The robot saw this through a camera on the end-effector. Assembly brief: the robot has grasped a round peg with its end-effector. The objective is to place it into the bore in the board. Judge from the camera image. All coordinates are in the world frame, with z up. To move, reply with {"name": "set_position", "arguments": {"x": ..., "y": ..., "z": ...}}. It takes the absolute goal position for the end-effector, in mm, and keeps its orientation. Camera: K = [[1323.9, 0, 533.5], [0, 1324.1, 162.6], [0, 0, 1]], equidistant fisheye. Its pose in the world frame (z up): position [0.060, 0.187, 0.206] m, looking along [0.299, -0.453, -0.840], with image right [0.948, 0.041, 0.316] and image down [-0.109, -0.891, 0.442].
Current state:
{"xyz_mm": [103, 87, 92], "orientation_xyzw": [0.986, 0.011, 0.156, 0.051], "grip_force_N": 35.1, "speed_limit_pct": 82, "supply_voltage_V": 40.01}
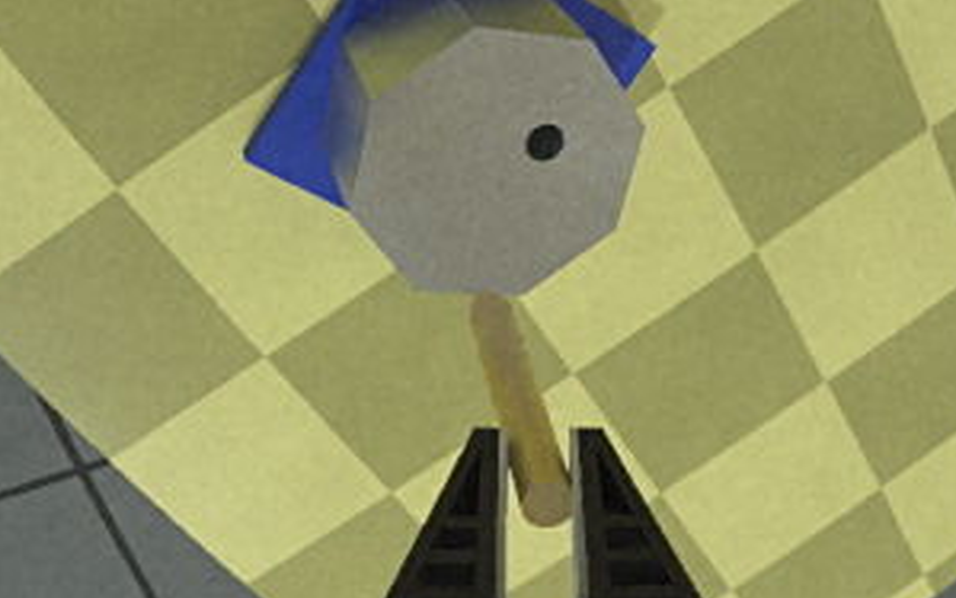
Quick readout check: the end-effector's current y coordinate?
87
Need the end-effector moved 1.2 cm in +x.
{"name": "set_position", "arguments": {"x": 115, "y": 87, "z": 92}}
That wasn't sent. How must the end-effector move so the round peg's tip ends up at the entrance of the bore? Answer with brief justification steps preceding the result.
Now at [103, 87, 92]
Move by [17, 12, -24]
x: 103 + 17 = 120
y: 87 + 12 = 99
z: 92 - 24 = 68
So: {"name": "set_position", "arguments": {"x": 120, "y": 99, "z": 68}}
